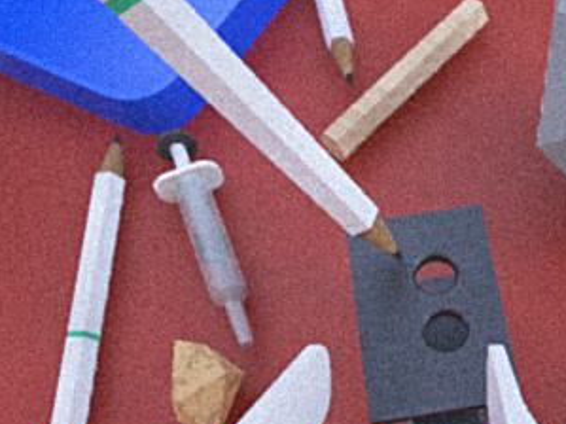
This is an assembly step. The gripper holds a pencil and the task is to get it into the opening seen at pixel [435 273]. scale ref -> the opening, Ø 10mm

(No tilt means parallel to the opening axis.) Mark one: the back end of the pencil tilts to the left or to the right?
left
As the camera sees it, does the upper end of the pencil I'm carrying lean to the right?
No
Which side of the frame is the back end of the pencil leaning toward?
Left
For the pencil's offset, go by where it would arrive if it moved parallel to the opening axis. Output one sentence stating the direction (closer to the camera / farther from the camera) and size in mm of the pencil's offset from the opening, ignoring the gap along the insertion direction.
The pencil is 5 mm farther from the camera.
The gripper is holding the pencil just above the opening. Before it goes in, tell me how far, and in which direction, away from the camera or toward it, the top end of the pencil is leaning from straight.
5 degrees, away from the camera
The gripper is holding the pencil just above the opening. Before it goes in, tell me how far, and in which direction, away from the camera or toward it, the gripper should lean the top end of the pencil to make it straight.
5 degrees, toward the camera
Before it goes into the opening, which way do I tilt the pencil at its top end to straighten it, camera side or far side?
Camera side
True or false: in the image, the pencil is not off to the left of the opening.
False
